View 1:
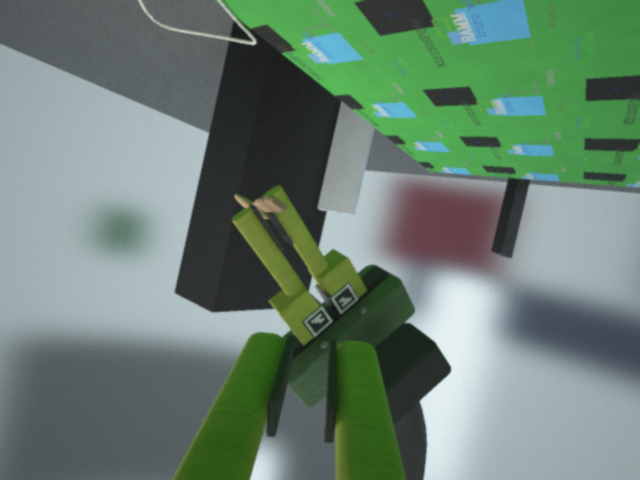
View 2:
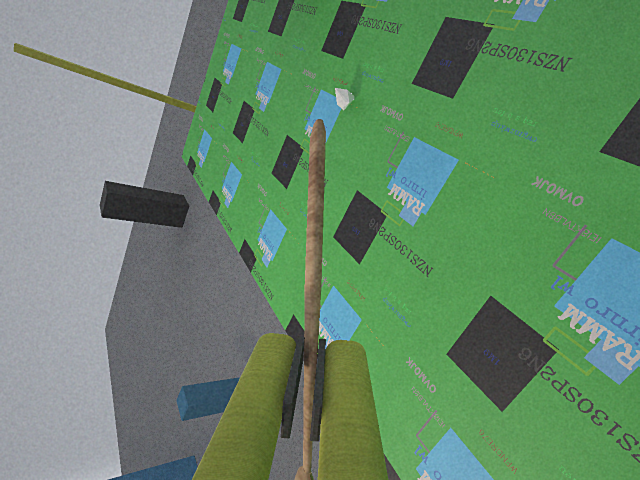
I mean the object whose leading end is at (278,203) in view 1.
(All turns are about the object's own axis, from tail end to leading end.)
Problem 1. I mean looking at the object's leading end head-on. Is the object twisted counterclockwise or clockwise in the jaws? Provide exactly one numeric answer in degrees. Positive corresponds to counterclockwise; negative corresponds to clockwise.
+18.6
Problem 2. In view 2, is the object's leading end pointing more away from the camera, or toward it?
away
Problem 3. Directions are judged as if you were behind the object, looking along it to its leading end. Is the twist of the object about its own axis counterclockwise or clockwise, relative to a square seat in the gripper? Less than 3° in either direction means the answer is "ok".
clockwise
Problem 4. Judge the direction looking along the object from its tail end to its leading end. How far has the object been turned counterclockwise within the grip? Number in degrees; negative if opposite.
-18.6
